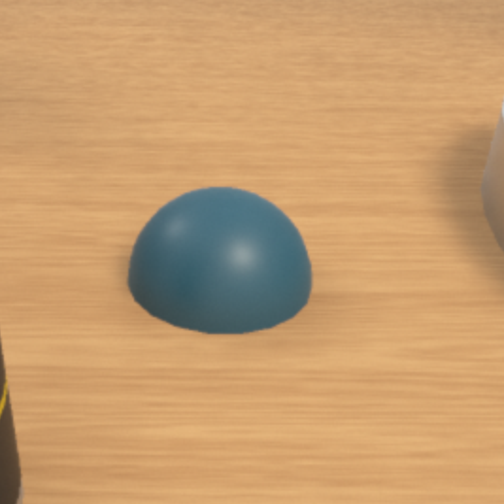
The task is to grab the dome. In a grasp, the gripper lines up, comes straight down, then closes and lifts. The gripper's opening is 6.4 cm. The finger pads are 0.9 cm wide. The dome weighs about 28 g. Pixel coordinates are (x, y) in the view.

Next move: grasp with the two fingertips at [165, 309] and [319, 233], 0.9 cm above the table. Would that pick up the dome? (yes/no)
yes
